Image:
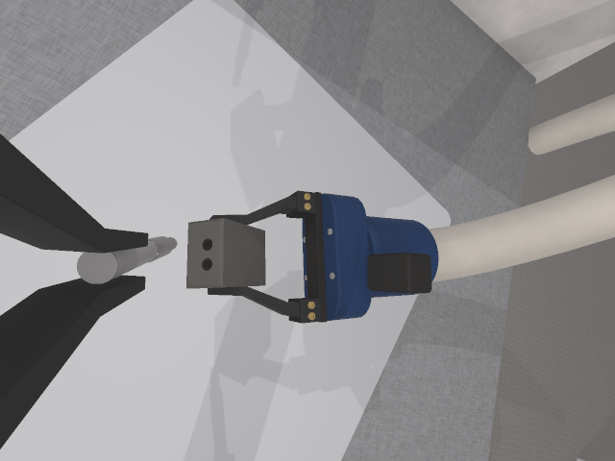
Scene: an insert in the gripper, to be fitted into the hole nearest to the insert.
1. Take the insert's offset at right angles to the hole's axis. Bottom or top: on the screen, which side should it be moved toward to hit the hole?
top
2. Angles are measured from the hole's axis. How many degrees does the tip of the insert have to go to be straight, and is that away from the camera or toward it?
33.4°, toward the camera
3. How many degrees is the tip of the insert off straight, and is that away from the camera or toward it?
33.4°, away from the camera
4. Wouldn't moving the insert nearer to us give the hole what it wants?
Yes
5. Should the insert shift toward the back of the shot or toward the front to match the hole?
Toward the front
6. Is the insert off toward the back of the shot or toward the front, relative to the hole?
Toward the back
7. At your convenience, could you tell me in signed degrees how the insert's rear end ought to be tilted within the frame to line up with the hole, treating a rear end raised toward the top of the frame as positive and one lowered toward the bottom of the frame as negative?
+5.9°
